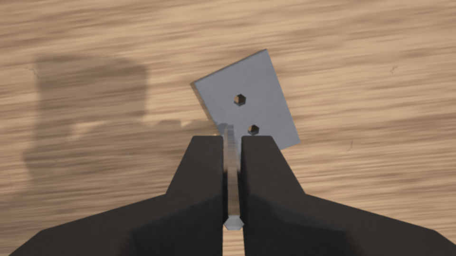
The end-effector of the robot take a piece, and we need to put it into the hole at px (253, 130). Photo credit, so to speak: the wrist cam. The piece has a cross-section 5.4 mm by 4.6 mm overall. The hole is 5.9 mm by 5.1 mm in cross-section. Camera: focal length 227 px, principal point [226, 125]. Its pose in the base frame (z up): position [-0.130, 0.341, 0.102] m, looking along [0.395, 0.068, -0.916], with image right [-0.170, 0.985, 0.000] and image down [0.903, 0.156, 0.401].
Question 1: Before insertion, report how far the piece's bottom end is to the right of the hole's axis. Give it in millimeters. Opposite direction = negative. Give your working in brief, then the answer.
Tip at [230, 129], hole at [253, 130]
Gap along the axis ≈ 5.6 mm
Pushed straight in, it lands at [230, 124]
Its miss has a component of 22.2 px to the left
Scale that way ≈ 2.16 px/mm
Offset = 22.2 / 2.16 = 10.3 mm
Answer: -10.3
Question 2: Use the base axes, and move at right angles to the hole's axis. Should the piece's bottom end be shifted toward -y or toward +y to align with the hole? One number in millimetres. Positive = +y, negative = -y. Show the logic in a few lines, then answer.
Move to the right ≈ 10.3 mm, along [-0.33, 0.94, 0.00]
Move away from the viewer ≈ 4.9 mm, along [0.94, 0.33, 0.00]
y: 10.3 × 0.94 + 4.9 × 0.33 = 11.3 mm
Answer: +11.3
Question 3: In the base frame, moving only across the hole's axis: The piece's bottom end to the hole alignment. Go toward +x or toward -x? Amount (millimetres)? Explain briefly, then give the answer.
Move to the right ≈ 10.3 mm, along [-0.33, 0.94, 0.00]
Move away from the viewer ≈ 4.9 mm, along [0.94, 0.33, 0.00]
x: 10.3 × -0.33 + 4.9 × 0.94 = 1.2 mm
Answer: 1.2 mm +x
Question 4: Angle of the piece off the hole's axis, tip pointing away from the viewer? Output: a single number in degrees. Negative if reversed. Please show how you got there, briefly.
If it were straight, the piece would be seen about 25° from end-on
It's seen about 25° from end-on
Its rear end leans 25 - 25 = 0°
Answer: 0
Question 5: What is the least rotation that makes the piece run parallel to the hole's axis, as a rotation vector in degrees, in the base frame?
[0, 0, 0]
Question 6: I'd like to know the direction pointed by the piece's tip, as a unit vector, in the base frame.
[0.00, 0.00, -1.00]
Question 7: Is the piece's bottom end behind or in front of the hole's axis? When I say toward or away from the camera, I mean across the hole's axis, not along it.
In front
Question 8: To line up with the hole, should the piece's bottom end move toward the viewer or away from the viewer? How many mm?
4.9 mm away
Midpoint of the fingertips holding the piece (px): [231, 167]
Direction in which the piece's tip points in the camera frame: [0.00, -0.40, 0.92]
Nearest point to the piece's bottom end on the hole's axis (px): [254, 135]
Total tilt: 0°
